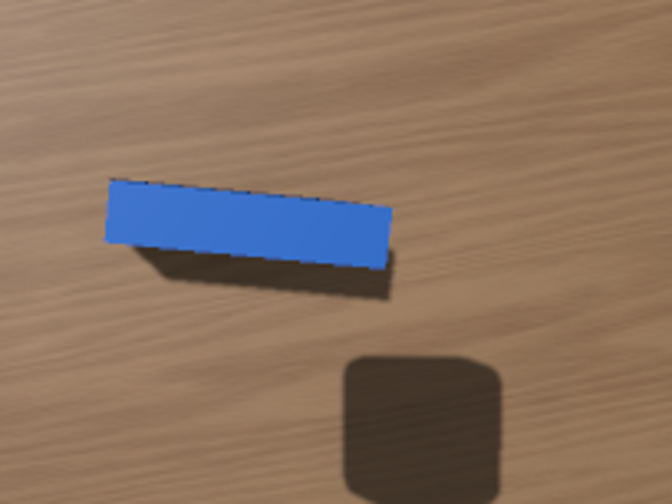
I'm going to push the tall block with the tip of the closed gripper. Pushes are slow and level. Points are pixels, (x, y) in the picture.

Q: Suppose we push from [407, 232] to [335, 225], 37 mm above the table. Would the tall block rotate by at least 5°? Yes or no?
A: No
